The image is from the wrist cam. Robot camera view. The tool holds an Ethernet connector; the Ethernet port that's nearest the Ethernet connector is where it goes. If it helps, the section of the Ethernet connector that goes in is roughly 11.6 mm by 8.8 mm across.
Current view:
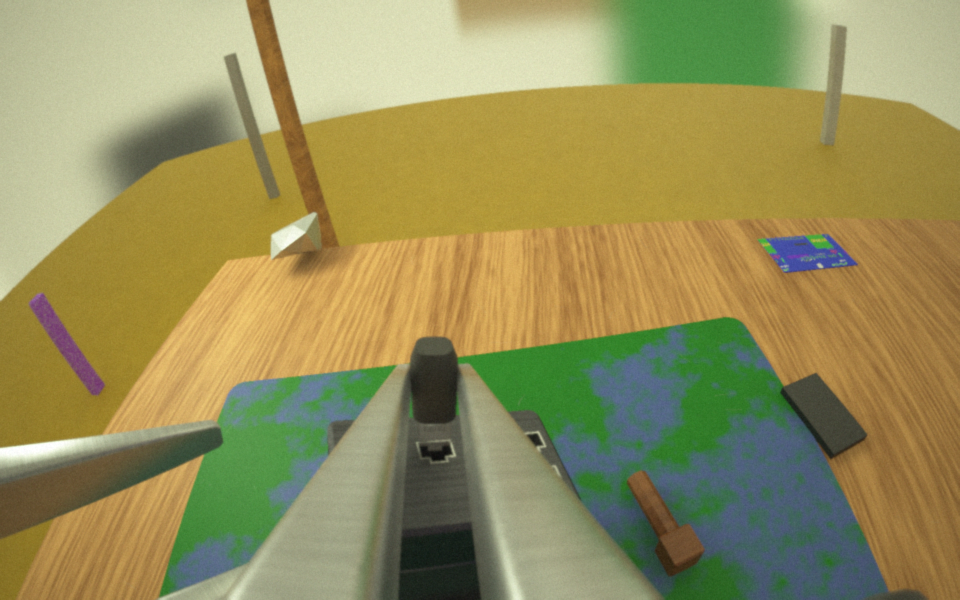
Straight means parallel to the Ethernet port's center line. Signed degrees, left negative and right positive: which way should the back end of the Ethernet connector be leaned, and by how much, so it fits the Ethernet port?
+8°
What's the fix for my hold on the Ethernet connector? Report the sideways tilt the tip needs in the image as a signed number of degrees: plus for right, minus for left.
-8°
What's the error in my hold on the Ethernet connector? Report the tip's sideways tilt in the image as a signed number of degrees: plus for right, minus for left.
8°
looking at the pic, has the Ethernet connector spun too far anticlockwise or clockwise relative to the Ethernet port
clockwise
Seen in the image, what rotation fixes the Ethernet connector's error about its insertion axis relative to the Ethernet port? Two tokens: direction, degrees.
anticlockwise 12
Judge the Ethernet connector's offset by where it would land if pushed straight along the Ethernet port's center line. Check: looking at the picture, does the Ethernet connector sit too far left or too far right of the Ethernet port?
Too far left
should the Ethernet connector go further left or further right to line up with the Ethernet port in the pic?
further right
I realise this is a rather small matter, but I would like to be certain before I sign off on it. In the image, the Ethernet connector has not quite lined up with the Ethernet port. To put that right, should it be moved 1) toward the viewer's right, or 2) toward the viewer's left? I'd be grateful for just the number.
1
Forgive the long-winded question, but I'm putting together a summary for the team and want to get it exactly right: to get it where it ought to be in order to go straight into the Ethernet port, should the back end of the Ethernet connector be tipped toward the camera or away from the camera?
Away
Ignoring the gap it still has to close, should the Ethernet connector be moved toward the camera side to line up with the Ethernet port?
Yes
